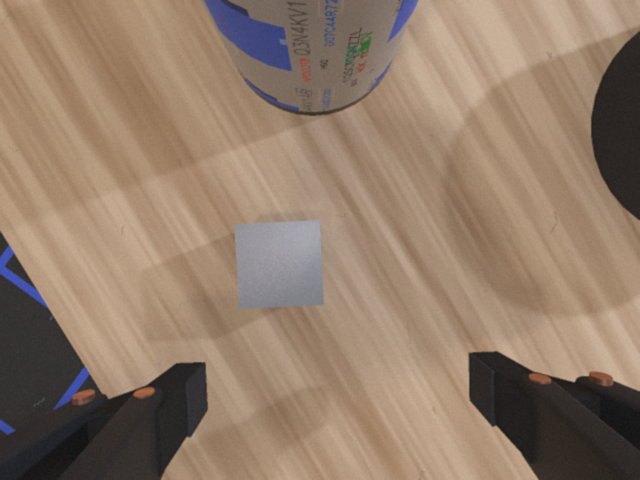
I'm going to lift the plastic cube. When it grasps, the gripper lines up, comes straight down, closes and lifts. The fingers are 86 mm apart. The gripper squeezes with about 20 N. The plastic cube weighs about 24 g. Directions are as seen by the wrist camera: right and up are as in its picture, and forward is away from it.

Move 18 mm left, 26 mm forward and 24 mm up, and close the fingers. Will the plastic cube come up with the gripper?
Yes
